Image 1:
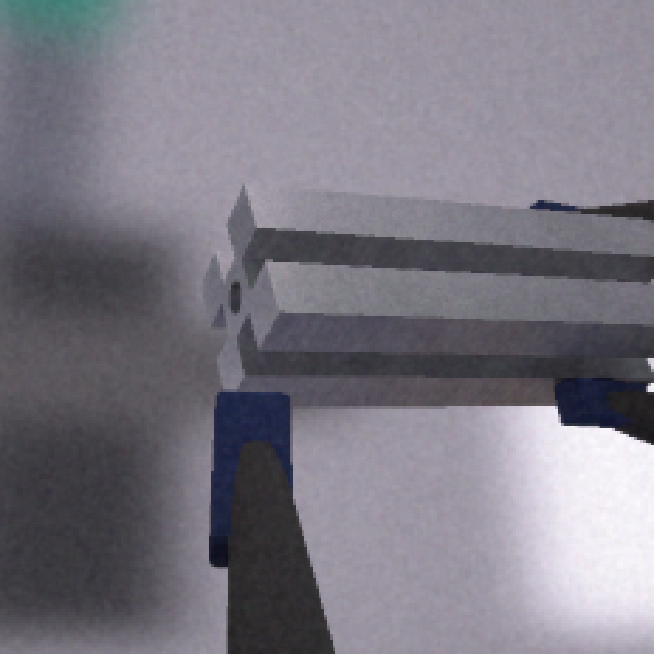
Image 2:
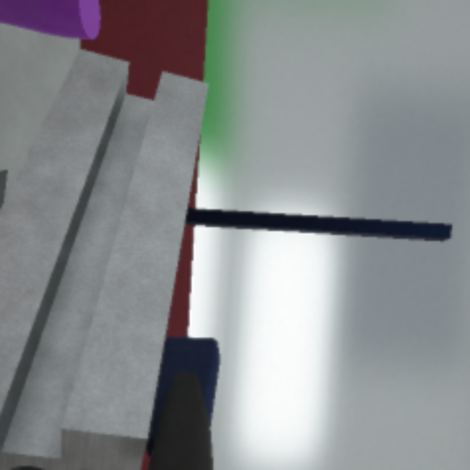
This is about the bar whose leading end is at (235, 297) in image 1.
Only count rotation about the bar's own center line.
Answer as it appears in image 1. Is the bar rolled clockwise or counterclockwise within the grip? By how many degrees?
Counterclockwise, 16°
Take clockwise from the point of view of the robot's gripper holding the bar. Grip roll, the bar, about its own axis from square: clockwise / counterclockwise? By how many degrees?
Clockwise, 16°
